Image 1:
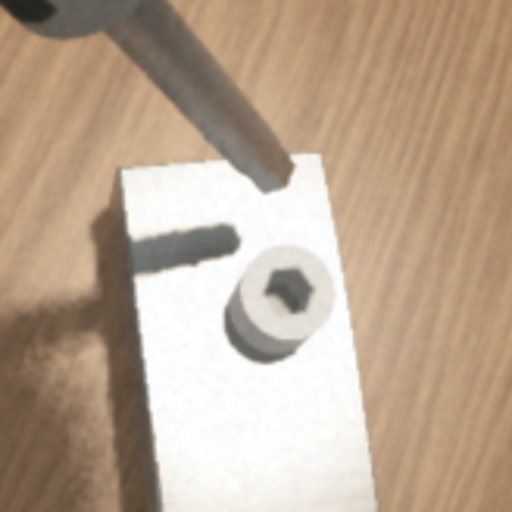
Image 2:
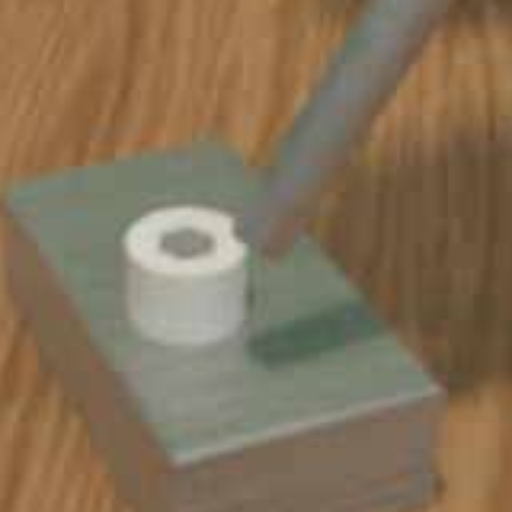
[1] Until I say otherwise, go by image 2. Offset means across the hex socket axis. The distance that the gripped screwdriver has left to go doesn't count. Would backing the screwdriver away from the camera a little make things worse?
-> No
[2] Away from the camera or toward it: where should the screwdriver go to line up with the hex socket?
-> Away from it
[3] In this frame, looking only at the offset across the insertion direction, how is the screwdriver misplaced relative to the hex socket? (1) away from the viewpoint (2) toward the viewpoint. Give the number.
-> 2
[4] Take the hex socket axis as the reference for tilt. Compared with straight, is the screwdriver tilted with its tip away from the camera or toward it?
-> It's tilted with its tip toward the camera.
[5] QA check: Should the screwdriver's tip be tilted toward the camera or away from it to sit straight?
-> The tip should be tilted 7.1° away from the camera.
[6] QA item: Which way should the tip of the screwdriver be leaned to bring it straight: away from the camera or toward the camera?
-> The tip should be leaned 7.1° away from the camera.
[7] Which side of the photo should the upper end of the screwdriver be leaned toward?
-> The left.
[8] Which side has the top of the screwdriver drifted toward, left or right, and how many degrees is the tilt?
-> Right, 28.6°
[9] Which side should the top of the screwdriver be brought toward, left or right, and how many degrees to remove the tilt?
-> Left, 28.6°
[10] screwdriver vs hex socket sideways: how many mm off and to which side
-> 10.3 mm, right
